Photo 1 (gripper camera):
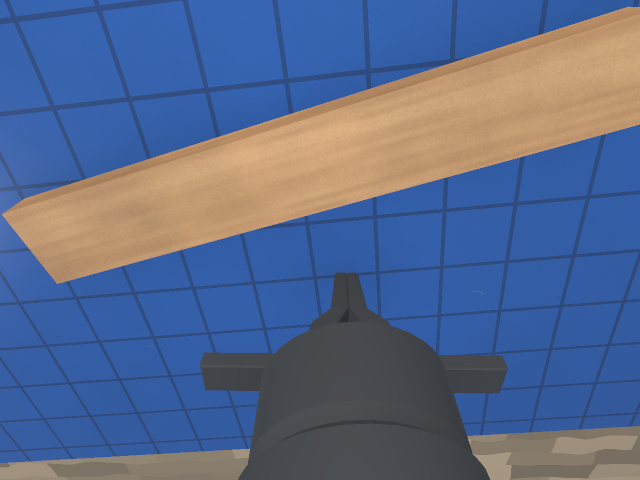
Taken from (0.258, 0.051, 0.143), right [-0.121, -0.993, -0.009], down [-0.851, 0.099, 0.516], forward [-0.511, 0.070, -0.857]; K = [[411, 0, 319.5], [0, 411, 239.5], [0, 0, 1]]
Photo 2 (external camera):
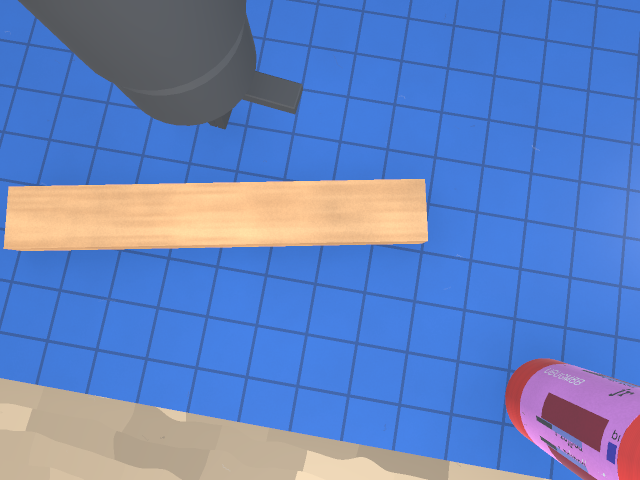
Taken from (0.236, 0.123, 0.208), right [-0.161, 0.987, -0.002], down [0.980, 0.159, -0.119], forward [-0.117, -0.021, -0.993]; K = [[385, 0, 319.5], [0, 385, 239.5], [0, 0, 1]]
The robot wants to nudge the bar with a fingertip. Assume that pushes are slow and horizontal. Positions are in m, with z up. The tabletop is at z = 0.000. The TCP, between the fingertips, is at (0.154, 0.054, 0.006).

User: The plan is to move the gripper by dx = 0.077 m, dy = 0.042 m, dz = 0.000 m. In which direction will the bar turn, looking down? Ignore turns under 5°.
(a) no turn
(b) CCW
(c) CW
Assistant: c

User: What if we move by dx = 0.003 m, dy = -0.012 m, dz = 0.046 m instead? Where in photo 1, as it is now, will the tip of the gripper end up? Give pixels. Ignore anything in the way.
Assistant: (390, 364)

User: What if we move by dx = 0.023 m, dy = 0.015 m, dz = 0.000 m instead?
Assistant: (301, 241)
